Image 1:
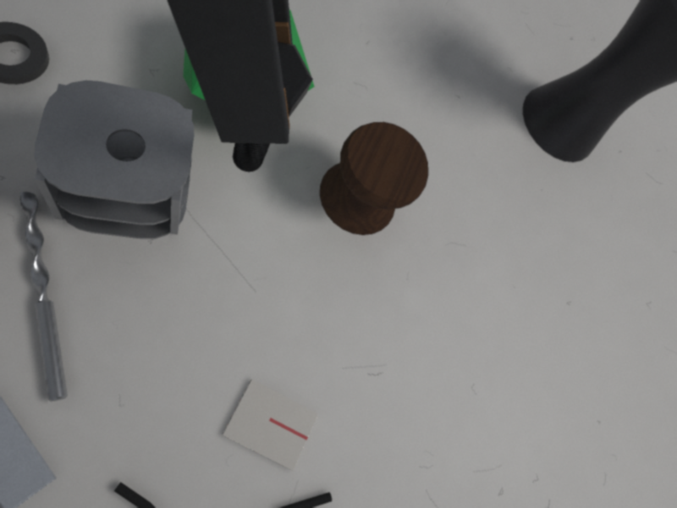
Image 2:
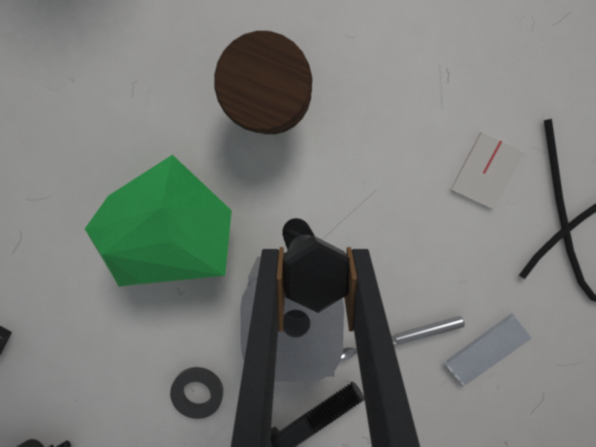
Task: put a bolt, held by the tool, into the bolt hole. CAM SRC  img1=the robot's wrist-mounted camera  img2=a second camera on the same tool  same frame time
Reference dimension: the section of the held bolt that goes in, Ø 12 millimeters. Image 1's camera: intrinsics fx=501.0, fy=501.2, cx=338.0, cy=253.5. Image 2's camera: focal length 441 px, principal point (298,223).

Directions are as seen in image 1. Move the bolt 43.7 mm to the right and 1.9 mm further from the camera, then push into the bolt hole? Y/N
No. That move goes the wrong way. Swing the bolt's tail end 7° further from the camera, pivoting on its tip. Shift the bolt 43.7 mm to the left and 1.9 mm further from the camera. Then guide it straight in.
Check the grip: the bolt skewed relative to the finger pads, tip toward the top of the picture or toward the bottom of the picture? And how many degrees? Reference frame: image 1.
up, 7°
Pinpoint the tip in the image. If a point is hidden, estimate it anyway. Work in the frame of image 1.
(247,158)
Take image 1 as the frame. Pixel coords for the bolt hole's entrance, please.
(125,145)
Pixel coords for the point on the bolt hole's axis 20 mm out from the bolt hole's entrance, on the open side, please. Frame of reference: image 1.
(121,114)
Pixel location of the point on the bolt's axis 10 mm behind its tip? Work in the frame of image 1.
(250,147)
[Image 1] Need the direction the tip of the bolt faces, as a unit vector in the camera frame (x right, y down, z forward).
[-0.28, 0.19, 0.94]
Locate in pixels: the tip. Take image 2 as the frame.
(295,231)
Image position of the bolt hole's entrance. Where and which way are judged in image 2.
(295,323)
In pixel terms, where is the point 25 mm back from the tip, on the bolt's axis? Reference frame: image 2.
(302,246)
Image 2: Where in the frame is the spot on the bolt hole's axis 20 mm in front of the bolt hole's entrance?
(294,343)
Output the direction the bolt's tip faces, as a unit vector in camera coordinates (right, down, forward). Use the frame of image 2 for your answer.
[-0.11, -0.20, 0.97]
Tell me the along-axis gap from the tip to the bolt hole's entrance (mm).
5.7 mm
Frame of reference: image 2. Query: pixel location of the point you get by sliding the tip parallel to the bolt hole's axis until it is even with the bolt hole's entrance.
(296,228)
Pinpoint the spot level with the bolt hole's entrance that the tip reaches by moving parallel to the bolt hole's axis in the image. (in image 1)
(245,165)
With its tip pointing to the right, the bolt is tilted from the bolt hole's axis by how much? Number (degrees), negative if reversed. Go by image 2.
-7
